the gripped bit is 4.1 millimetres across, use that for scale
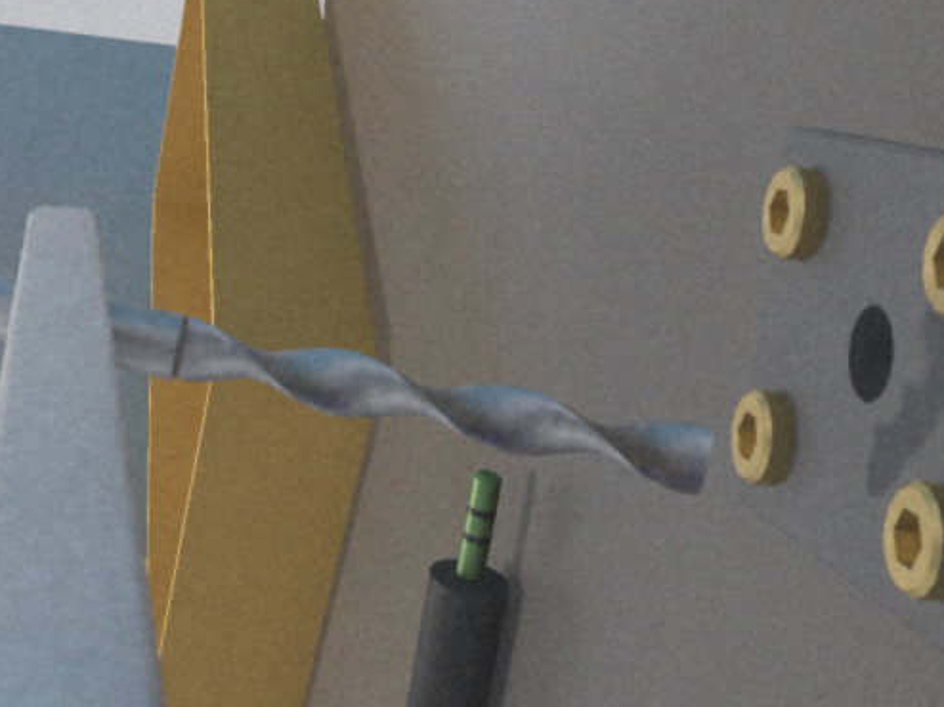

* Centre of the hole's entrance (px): [870, 353]
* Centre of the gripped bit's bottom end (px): [704, 462]
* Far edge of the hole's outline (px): [848, 352]
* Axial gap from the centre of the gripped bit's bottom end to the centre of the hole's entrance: 8 mm
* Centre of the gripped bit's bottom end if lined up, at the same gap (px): [728, 336]
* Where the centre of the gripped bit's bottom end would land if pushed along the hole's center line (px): [845, 479]
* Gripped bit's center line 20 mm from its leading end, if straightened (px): [369, 421]

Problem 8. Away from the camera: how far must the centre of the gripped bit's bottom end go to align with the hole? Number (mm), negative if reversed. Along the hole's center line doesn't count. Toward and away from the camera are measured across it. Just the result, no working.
-2

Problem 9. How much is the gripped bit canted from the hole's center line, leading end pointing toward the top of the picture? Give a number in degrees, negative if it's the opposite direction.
-5

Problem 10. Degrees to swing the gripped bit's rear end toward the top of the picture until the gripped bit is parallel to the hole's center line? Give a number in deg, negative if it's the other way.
-5

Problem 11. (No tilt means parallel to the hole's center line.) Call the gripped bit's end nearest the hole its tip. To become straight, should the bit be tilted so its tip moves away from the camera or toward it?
It should be tilted so its tip moves away from the camera.

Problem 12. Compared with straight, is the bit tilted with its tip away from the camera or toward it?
It's tilted with its tip toward the camera.
